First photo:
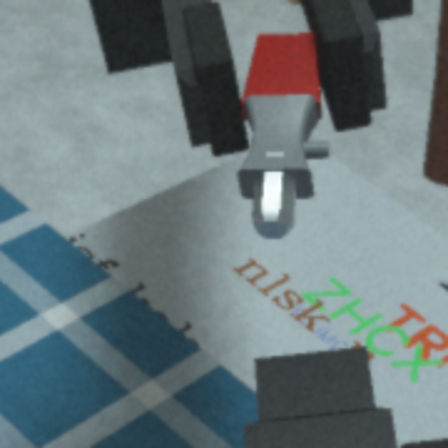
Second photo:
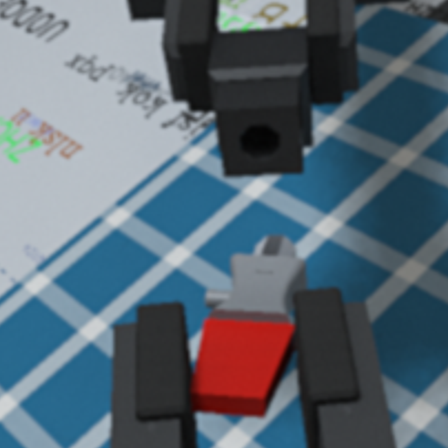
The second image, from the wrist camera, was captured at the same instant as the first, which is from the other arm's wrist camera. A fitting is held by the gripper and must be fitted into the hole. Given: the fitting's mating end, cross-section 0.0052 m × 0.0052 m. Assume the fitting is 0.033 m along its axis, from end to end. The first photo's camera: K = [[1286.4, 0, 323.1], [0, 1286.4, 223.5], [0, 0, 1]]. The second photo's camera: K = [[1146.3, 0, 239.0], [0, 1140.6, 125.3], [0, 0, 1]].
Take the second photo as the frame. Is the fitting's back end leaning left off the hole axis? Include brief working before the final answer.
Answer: Tip at [278, 247]
30 mm back along its center line: [232, 388]
If it were straight, that would be at [274, 416]
The difference has a component of 42.4 px left
At about 9.15 px/mm, that's 42.4 / 9.15 = 4.6 mm
Its back end leans asin(4.6 / 30) = 9° that way, so its tip points right
=> Yes
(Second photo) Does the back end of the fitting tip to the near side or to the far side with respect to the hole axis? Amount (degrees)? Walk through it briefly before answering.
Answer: If it were straight, the fitting would be seen about 38° from end-on
It's seen about 32° from end-on
Its back end leans 38 - 32 = 6° to the near side, so its tip points to the far side
=> 6° to the near side
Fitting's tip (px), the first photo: [272, 230]
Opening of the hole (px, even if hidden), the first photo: [314, 385]
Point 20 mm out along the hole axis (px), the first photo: [300, 254]
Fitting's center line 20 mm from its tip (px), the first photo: [281, 109]
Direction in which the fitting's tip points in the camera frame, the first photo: [-0.04, 0.81, -0.58]
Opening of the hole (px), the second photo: [259, 142]
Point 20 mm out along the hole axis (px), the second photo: [255, 222]
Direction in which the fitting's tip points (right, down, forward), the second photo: [0.20, -0.42, 0.89]
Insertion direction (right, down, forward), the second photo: [0.04, -0.53, 0.85]
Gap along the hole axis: 25.2 mm
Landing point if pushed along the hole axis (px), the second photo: [281, 144]
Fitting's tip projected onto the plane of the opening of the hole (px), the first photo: [286, 392]
